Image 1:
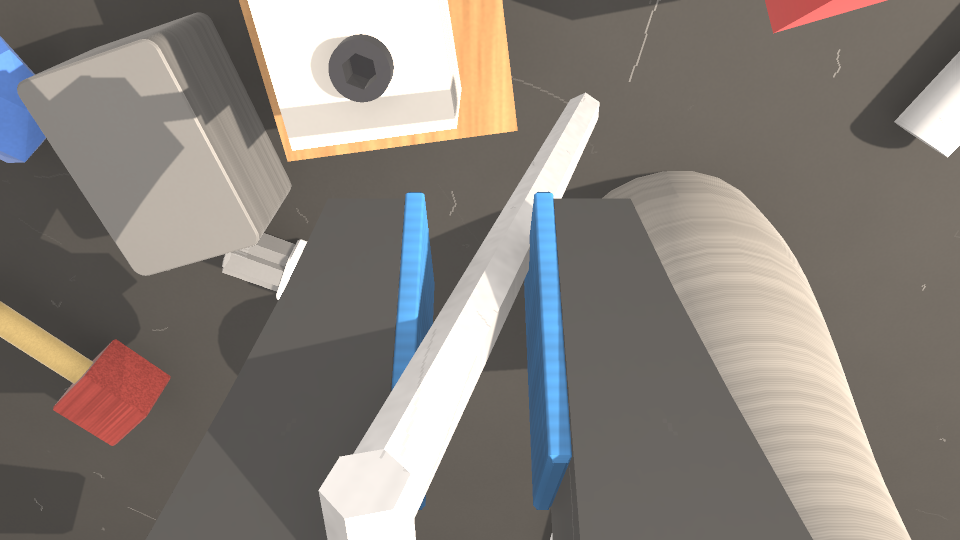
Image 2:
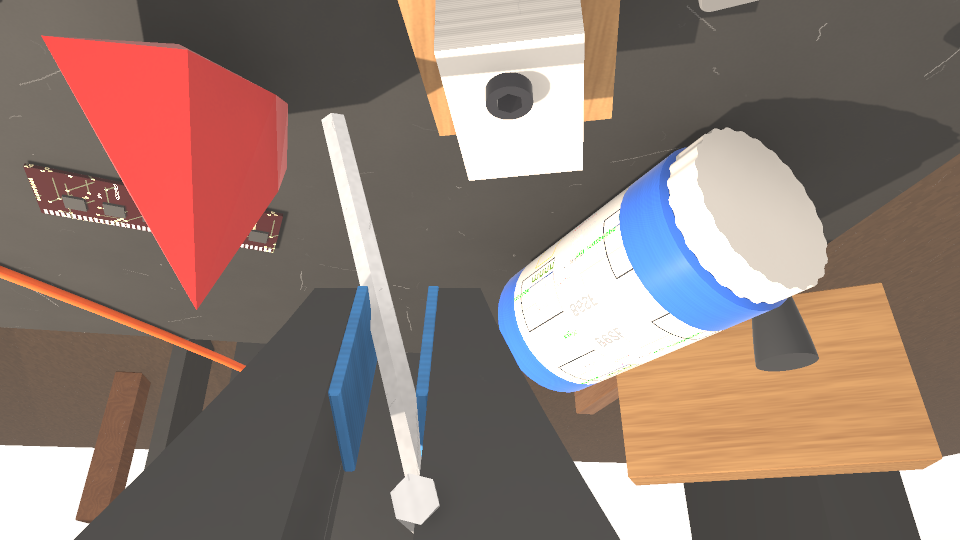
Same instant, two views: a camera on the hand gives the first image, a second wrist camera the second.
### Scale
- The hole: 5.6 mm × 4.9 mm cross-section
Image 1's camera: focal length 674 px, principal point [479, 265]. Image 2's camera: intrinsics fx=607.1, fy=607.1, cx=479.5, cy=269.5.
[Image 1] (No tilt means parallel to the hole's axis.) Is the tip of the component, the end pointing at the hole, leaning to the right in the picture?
Yes

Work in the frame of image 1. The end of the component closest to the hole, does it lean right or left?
It leans right.

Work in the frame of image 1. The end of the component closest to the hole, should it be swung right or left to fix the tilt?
It should be swung left.

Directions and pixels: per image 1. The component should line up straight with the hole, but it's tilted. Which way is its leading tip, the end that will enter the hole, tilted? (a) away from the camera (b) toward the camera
b

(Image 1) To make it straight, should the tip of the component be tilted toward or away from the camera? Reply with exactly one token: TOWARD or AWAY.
AWAY

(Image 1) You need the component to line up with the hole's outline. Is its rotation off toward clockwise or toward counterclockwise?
It's off toward clockwise.

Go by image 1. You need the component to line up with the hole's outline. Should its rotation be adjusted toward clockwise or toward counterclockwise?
It should be adjusted toward counterclockwise.

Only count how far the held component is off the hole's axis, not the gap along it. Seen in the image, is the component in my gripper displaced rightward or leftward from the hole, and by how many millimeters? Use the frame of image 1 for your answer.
Rightward, 34.1 mm

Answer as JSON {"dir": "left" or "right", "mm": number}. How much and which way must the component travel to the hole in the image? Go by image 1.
{"dir": "left", "mm": 34.1}

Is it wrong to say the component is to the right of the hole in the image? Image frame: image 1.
No
